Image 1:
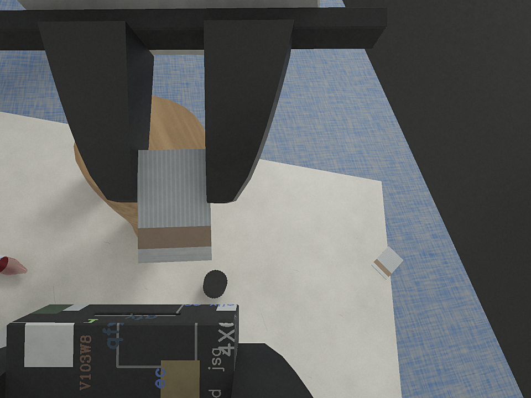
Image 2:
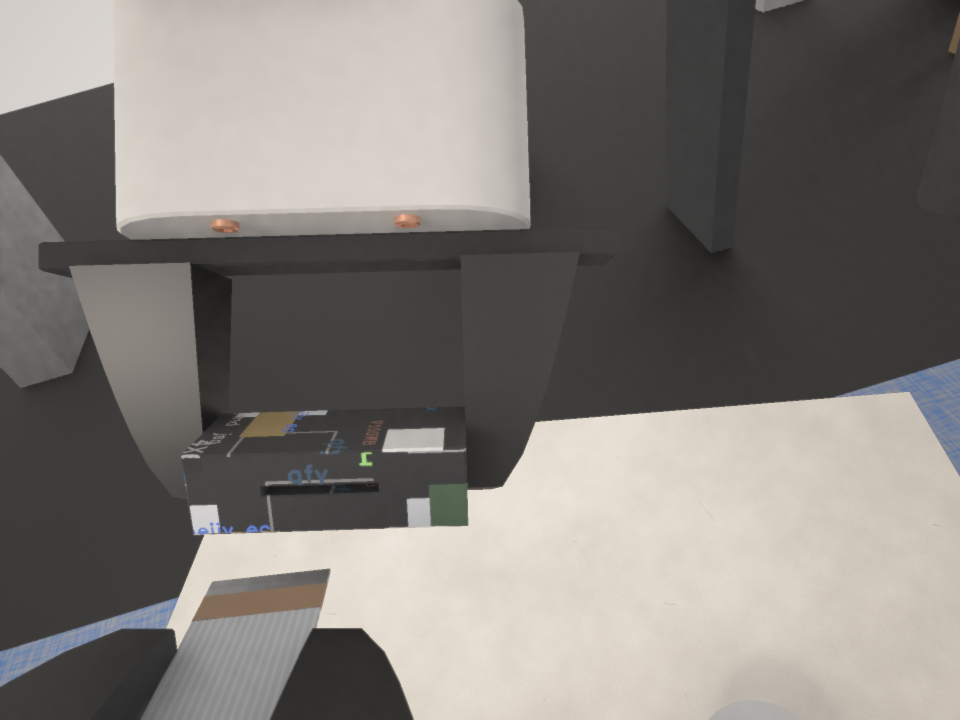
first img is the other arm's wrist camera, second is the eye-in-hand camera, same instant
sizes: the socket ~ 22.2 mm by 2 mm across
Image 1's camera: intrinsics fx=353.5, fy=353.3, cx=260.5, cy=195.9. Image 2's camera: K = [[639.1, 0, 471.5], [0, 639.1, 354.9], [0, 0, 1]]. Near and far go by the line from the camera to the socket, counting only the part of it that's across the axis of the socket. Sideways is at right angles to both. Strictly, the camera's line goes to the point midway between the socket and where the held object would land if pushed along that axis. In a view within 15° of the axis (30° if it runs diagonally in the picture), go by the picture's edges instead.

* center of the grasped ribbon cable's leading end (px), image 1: [175, 261]
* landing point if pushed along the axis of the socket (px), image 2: [288, 540]
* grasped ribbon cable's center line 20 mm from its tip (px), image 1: [174, 192]
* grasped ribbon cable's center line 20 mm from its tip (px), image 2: [238, 661]
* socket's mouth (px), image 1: [137, 313]
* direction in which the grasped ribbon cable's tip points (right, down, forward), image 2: [-0.05, -0.30, 0.95]
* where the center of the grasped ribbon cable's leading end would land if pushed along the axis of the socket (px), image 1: [175, 302]

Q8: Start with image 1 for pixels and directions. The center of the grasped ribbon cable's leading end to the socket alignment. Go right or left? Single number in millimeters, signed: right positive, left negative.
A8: -9.9

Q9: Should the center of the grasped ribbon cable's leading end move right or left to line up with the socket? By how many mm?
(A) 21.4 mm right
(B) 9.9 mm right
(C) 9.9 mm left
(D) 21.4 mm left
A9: C
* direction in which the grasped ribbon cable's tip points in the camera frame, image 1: [0.03, 1.00, -0.07]
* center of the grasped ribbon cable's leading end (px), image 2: [271, 576]
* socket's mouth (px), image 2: [320, 489]

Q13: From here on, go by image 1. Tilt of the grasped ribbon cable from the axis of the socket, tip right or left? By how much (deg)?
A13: 1° right
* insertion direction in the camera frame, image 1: [0.00, 1.00, -0.03]

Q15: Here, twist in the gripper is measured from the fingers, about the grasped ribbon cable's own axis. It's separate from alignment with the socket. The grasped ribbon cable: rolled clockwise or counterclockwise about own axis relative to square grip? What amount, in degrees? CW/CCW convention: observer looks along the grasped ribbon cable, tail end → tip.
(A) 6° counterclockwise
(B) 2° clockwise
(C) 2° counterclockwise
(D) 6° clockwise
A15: A
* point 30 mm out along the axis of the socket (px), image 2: [277, 586]

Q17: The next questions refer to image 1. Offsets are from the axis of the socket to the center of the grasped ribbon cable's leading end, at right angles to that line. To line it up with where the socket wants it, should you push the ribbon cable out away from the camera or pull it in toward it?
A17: Pull in

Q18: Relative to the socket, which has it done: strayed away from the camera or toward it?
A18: away

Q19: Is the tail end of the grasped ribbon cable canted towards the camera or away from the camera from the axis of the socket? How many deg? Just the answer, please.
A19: 3° away
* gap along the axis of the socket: 11.6 mm
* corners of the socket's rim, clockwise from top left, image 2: [261, 487], [378, 483], [379, 492], [262, 496]

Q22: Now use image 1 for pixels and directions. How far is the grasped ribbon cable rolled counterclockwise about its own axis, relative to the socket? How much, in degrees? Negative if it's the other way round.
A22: 4

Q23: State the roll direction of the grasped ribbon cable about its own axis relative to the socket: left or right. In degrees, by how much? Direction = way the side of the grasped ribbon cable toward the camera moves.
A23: 4° right
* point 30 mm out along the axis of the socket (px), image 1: [138, 197]

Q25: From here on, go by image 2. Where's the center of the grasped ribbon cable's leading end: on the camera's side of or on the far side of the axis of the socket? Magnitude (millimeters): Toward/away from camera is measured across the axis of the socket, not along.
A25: 12.8 mm to the far side
